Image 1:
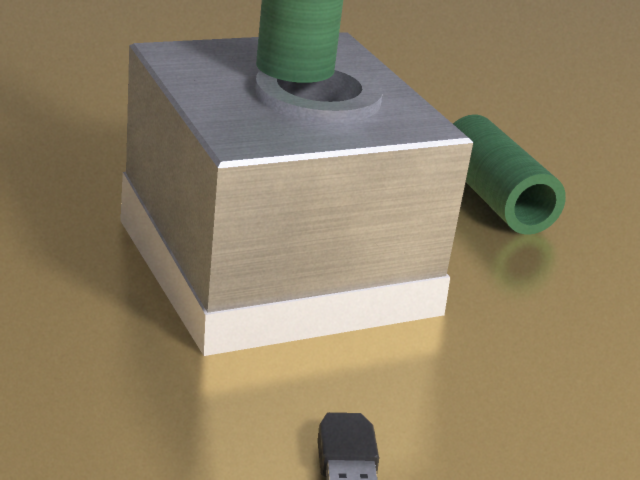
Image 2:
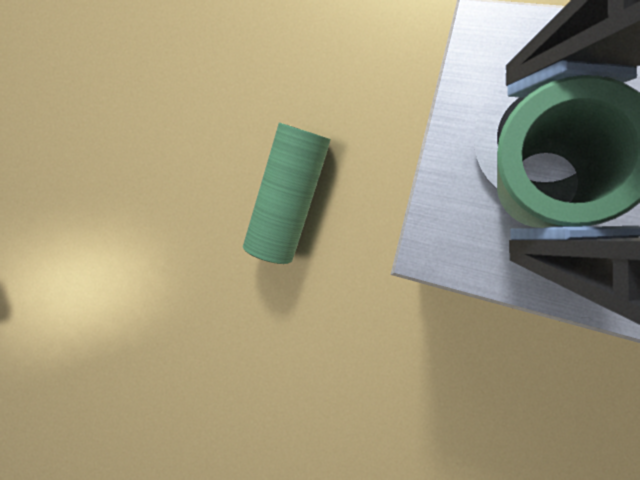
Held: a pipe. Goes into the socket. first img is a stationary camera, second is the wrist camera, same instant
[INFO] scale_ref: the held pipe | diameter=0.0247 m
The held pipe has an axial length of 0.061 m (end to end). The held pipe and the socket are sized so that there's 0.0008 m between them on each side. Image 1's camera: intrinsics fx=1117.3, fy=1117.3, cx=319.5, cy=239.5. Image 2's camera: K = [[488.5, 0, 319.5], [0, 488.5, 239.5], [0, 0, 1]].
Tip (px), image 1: (295, 66)
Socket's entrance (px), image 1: (319, 83)
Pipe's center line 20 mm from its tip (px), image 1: (301, 5)
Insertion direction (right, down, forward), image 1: [-0.11, 0.85, 0.51]
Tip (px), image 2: (543, 183)
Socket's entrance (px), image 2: (547, 134)
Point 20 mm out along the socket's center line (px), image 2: (555, 119)
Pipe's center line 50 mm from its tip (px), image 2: (568, 159)
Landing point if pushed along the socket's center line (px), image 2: (543, 183)
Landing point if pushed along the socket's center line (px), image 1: (295, 67)
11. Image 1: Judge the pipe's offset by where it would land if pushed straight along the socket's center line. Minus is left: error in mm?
-8 mm
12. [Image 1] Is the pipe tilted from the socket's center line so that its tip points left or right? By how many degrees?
0°
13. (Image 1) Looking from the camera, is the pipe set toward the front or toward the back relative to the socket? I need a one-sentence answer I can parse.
It is set toward the back.
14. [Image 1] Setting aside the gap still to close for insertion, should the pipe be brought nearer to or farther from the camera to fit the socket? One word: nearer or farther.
nearer
